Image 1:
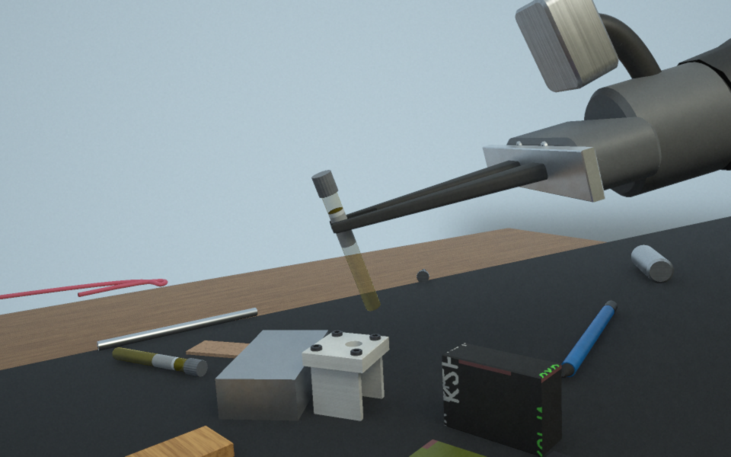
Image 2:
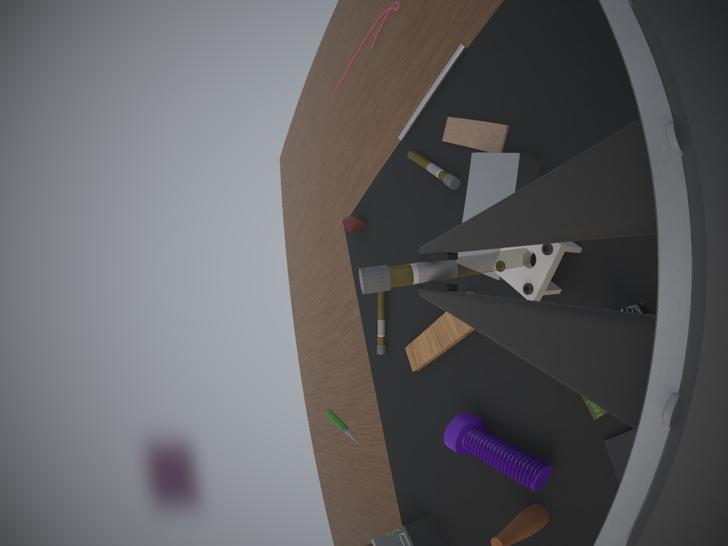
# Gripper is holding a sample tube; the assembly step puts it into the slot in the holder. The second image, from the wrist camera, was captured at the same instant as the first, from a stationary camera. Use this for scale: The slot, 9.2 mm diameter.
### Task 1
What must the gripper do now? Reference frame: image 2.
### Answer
Swing the sample tube's rear end 9° up in the image and 18° towards the camera, pivoting on its tip. Shift the sample tube 1.3 mm down in the image and 11.5 mm away from the camera. Then slide it straight in.
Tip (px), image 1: (373, 307)
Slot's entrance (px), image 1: (353, 343)
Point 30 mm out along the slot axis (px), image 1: (350, 288)
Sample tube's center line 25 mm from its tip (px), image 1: (357, 265)
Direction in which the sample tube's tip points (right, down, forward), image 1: [0.34, 0.89, 0.32]
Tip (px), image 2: (526, 256)
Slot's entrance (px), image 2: (529, 259)
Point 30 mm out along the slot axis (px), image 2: (492, 257)
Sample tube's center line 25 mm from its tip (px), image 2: (480, 263)
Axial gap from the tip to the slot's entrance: 18.7 mm
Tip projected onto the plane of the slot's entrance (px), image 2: (547, 257)
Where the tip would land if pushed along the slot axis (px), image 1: (375, 341)

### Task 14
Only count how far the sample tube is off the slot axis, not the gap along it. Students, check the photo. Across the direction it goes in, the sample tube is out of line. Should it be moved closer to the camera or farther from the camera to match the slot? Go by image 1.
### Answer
Closer

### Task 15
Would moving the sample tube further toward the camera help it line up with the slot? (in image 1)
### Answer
Yes
